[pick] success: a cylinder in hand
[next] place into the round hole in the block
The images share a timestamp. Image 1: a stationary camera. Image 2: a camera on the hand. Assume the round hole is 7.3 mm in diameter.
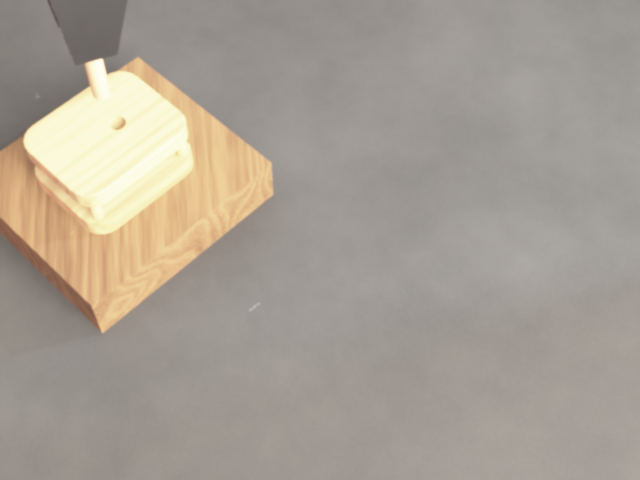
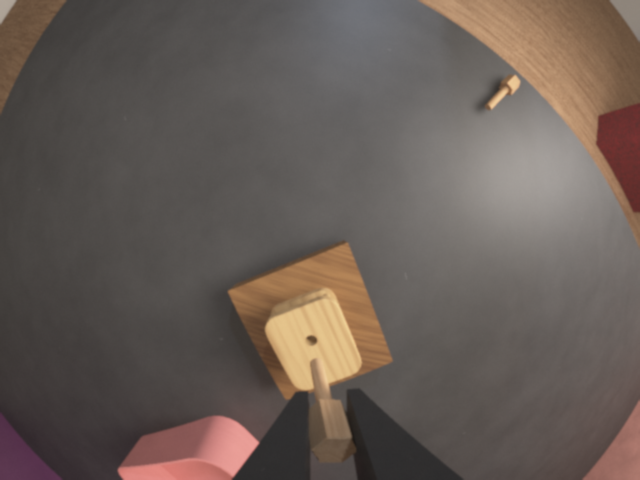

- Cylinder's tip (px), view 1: [101, 93]
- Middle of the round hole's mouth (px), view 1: [117, 122]
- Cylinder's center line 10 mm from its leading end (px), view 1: [97, 76]
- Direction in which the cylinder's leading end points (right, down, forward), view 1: [-0.03, 0.48, 0.87]
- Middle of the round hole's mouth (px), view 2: [311, 340]
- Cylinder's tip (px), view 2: [316, 363]
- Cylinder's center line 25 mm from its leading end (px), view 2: [322, 391]
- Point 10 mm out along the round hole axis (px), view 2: [311, 348]
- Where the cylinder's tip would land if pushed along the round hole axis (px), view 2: [315, 345]
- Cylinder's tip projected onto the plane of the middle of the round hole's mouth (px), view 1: [111, 129]

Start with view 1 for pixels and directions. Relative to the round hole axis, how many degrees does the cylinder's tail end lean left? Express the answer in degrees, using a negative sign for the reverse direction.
-0.8

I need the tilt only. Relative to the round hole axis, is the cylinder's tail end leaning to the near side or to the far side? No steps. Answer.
Near side

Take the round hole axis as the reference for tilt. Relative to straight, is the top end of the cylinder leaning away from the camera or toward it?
It leans 4.6 degrees toward the camera.

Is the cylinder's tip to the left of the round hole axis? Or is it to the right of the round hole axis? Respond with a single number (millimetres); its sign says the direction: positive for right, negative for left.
-3

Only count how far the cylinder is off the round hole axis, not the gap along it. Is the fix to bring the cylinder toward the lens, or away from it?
Away from the lens, 3 mm.

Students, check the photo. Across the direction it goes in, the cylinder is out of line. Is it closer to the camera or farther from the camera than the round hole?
Closer
